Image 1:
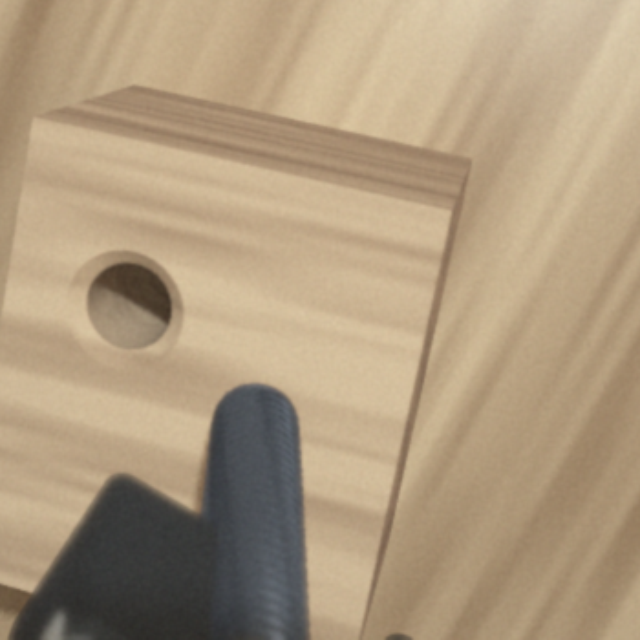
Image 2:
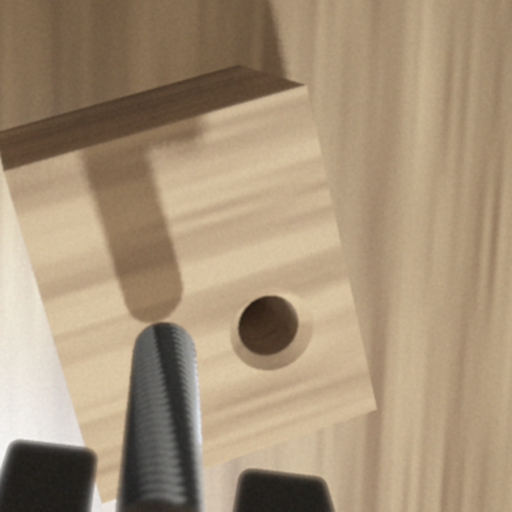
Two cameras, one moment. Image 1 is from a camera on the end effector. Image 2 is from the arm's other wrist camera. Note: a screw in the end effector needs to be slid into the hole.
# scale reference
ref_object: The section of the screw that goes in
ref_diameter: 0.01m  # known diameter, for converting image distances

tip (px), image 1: [255, 422]
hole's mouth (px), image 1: [124, 310]
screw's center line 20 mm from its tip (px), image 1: [252, 504]
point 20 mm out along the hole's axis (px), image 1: [66, 358]
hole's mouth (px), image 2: [271, 329]
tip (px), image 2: [164, 350]
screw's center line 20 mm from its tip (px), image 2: [162, 408]
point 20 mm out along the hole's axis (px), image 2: [312, 374]
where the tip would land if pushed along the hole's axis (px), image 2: [153, 331]
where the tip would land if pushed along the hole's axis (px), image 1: [270, 398]

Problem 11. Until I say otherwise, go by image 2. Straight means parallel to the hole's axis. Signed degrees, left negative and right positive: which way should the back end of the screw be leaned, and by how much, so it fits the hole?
+11.9°

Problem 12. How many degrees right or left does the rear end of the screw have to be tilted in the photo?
11.9° right.

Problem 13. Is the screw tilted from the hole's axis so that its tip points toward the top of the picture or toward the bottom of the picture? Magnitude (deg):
1.5 degrees up

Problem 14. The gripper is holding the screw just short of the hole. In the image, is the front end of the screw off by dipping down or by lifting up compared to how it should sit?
up
